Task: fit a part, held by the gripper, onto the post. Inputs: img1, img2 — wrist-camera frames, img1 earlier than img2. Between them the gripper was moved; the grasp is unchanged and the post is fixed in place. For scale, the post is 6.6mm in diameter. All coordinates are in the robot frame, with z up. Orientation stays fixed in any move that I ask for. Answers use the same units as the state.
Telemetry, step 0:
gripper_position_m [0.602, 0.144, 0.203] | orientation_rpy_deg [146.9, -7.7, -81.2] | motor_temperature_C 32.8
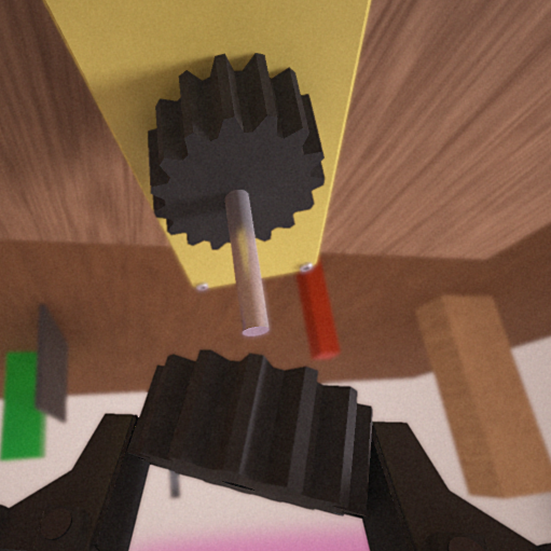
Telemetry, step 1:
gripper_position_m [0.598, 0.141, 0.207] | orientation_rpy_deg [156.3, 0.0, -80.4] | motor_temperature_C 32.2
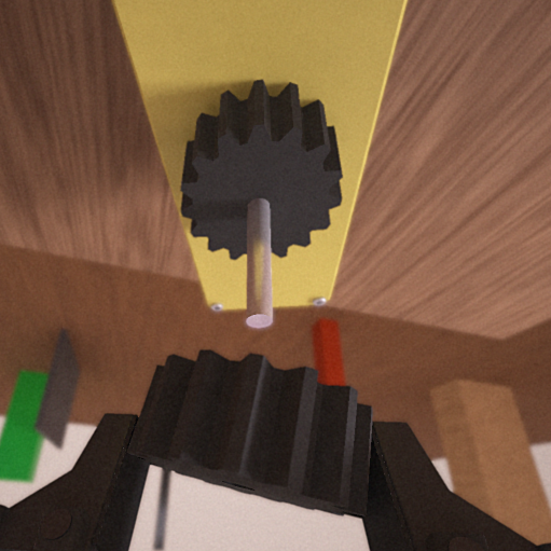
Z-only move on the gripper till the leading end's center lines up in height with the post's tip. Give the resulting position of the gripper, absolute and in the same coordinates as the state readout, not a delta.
[0.598, 0.141, 0.187]
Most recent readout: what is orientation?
[156.3, 0.0, -80.4]
